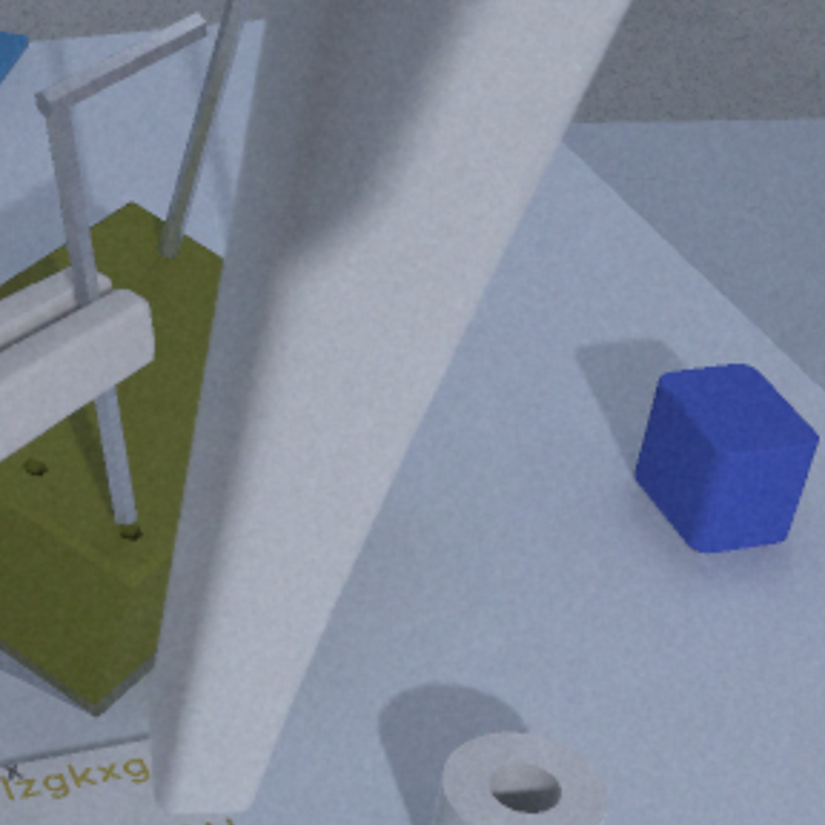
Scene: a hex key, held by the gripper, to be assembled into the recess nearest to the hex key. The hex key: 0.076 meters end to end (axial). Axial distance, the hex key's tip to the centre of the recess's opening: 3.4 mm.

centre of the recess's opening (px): (129, 531)
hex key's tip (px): (125, 518)
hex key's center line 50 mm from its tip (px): (80, 253)
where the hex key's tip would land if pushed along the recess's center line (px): (121, 533)
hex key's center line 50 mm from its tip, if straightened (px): (200, 270)

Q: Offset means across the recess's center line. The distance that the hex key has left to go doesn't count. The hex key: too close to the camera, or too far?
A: Too close

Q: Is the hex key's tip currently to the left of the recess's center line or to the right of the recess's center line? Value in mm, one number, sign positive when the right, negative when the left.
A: -1.2

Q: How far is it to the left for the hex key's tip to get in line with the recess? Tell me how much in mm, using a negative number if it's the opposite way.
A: -1.2

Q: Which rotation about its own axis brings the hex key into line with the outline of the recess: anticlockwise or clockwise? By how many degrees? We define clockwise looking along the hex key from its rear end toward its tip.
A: Can't tell exactly from this view: somewhere between 4° clockwise and 37° anticlockwise. I'd look again from closer, or from another side.
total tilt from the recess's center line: 20°
